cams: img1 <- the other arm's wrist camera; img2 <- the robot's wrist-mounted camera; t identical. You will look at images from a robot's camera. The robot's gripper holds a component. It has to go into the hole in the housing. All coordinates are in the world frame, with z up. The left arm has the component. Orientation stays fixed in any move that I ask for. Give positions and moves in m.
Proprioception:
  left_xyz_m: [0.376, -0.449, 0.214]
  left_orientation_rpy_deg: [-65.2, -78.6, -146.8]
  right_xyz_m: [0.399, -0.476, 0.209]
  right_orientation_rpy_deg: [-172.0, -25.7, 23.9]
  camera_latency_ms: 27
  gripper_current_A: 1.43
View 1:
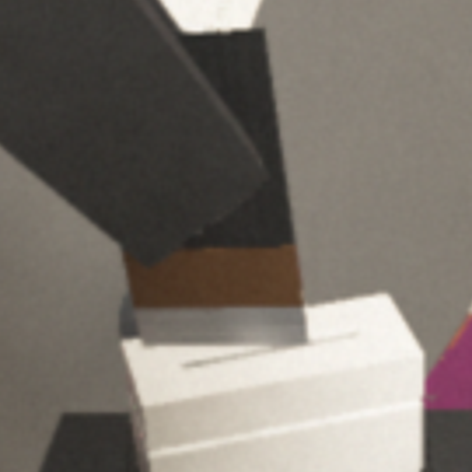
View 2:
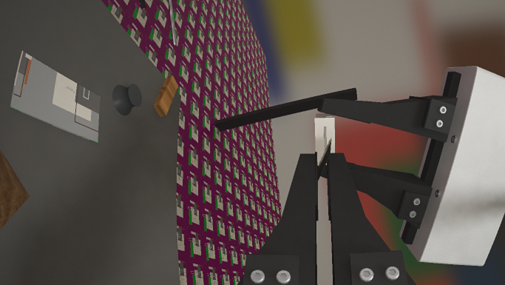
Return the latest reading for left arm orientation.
[-65.2, -78.6, -146.8]
